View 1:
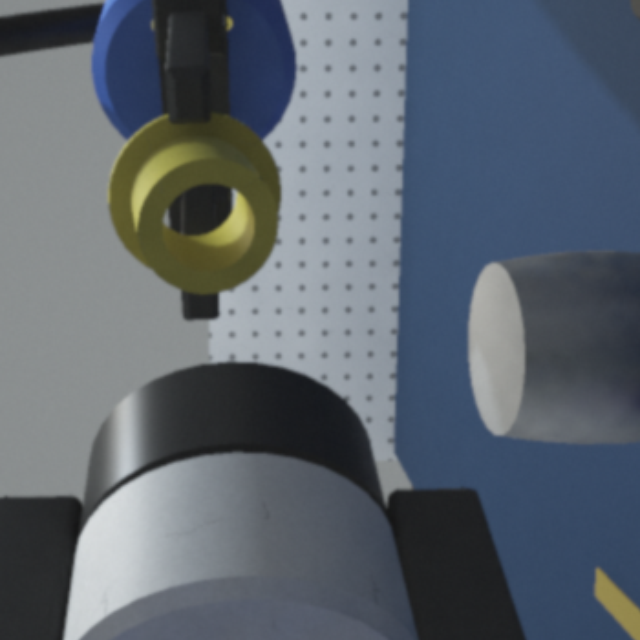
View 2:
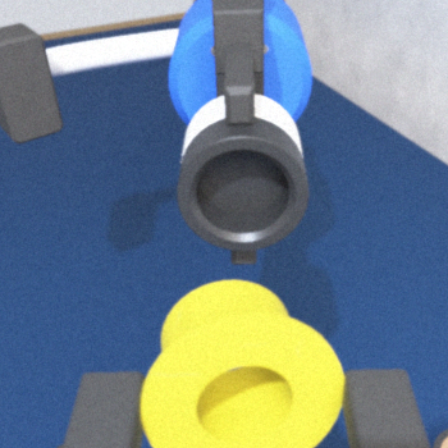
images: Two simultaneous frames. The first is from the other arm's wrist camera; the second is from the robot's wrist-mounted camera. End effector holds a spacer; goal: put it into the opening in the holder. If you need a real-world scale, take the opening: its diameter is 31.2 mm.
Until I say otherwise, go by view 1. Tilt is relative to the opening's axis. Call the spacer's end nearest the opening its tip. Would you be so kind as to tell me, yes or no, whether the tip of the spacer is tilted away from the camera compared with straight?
No
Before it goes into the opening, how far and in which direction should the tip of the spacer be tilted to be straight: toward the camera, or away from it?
10° away from the camera
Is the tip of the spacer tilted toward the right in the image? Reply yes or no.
yes
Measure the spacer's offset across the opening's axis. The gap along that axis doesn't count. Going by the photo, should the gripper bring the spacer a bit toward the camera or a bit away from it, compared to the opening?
A bit away from the camera, 4.4 mm.
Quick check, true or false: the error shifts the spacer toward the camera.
True
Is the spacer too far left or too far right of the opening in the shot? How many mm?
Left, 2.4 mm
